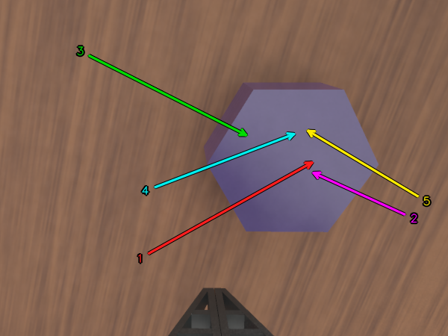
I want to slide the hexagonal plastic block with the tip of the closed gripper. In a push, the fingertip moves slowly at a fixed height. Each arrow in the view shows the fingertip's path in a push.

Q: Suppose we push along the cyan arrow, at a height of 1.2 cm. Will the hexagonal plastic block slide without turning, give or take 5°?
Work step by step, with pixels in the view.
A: The push goes from (155, 187) to (293, 134).
In the view, it goes mostly right.
The center of mass is at (284, 154).
The push's line passes above the center of mass.
Pushing right, above the center of mass, turns it clockwise.
Answer: No
